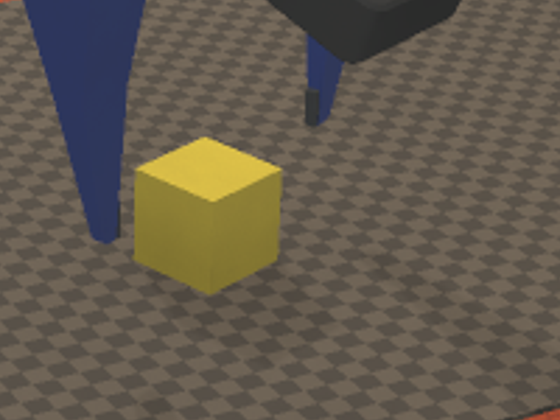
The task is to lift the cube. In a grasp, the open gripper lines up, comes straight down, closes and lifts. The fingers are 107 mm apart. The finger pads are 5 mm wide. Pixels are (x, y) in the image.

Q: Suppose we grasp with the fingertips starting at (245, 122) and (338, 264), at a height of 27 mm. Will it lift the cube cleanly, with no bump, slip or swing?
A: No.
